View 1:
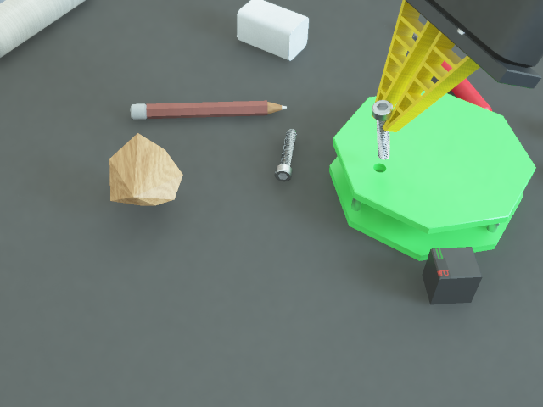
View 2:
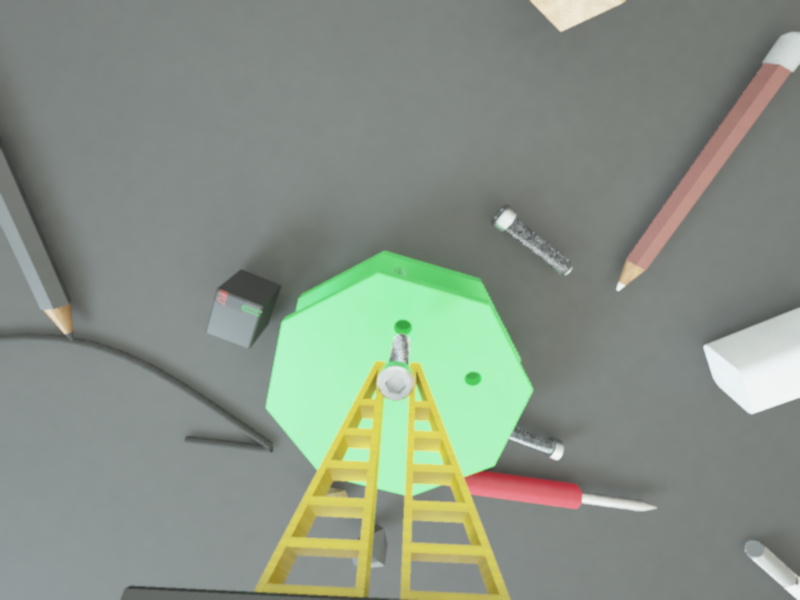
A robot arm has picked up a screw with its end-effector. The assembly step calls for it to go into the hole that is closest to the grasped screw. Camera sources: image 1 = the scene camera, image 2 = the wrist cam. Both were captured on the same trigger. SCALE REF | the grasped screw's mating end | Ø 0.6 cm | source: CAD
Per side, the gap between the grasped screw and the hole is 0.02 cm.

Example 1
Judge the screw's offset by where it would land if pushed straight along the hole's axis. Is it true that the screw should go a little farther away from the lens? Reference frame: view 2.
No
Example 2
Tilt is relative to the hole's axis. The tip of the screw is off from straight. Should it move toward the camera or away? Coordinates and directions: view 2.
toward
